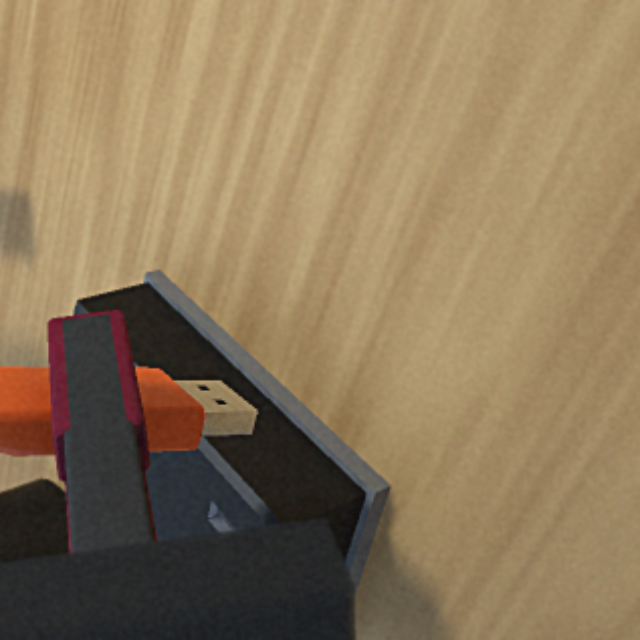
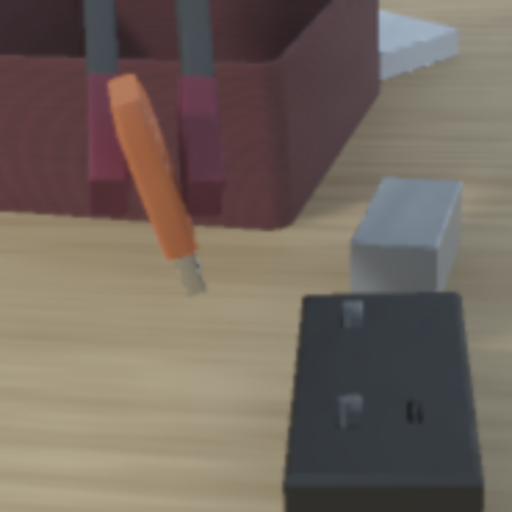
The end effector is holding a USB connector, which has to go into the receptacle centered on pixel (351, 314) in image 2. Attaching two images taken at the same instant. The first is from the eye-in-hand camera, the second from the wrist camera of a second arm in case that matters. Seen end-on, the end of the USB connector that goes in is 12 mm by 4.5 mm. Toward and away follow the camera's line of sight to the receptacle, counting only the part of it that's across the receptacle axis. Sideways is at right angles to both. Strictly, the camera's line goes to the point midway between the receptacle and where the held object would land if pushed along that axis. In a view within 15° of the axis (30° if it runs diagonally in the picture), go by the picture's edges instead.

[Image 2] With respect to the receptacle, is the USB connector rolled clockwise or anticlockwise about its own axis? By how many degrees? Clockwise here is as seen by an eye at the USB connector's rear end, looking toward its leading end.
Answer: 12° anticlockwise

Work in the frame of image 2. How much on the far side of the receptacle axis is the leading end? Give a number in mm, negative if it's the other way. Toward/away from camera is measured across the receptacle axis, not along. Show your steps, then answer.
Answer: Image 2: leading end at (194, 281), receptacle at (351, 314)
Image 1: leading end at (236, 406), receptacle at (228, 532)
Let g be the gap along the axis, d the offset away from image 2's camera, and s the offset to the right in image 2
s ≈ -35.2 mm
In image 2 it looks 8.5 mm out along the axis: 0.88 g + 0.47 d + 0.03 s = 8.5
In image 1 it looks -9.3 mm out along the axis: 0.85 g - 0.33 d + 0.41 s = -9.3
Solving: g = 8.1 mm, d = 5.2 mm
=> 5.2

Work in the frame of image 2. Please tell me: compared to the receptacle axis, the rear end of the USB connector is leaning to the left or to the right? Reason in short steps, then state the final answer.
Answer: Leading end at (194, 281)
30 mm back along its center line: (153, 170)
If it were straight, that would be at (183, 157)
The difference has a component of 29.5 px to the left
At about 4.64 px/mm, that's 29.5 / 4.64 = 6.4 mm
Its rear end leans asin(6.4 / 30) = 12° that way, so its leading end points to the right
=> left

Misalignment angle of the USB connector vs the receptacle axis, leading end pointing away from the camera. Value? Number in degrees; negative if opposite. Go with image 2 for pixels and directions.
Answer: 8

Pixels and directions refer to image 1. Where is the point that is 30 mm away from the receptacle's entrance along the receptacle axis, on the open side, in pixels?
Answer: (95, 587)

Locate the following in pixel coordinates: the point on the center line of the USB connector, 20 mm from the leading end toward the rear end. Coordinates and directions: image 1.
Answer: (135, 408)

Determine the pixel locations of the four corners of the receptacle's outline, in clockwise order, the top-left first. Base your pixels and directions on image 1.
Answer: (211, 500), (250, 545), (246, 564), (207, 518)

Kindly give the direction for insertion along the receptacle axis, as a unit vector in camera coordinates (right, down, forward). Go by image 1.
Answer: [0.84, -0.14, 0.52]

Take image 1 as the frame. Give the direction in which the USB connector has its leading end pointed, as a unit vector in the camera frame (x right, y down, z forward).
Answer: [0.87, 0.11, 0.48]

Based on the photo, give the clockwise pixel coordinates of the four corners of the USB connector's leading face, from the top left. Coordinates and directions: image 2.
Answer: (182, 270), (200, 264), (207, 292), (188, 298)

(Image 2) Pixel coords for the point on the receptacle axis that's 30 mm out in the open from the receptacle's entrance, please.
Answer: (349, 191)

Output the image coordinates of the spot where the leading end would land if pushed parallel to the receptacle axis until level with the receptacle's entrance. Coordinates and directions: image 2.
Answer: (197, 312)

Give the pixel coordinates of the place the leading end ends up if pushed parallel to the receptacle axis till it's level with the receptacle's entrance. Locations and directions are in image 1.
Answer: (271, 394)

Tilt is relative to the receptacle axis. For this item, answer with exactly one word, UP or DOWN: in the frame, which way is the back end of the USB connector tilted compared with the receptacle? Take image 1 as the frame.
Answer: UP

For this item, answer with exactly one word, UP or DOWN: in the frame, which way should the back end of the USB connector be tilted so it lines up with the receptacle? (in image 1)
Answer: DOWN
